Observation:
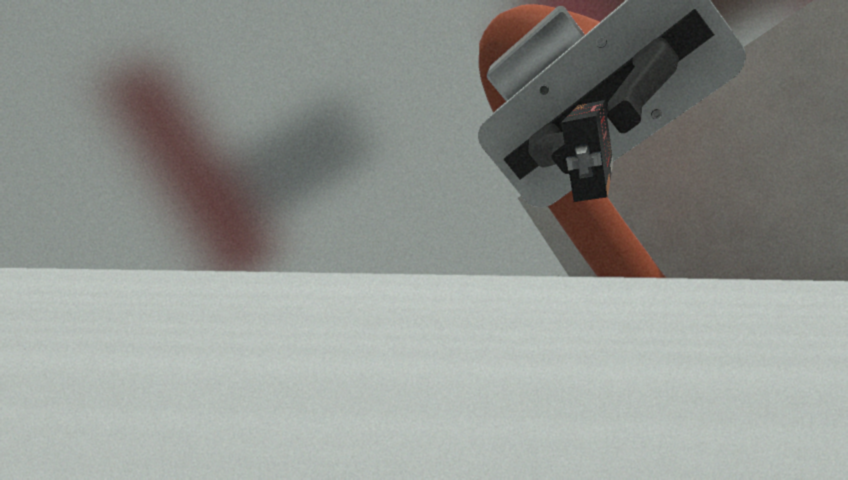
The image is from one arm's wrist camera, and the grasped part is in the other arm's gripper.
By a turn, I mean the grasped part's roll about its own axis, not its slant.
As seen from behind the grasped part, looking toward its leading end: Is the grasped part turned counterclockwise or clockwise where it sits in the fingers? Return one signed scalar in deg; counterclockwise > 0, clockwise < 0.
28

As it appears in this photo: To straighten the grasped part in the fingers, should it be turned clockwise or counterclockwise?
Counterclockwise
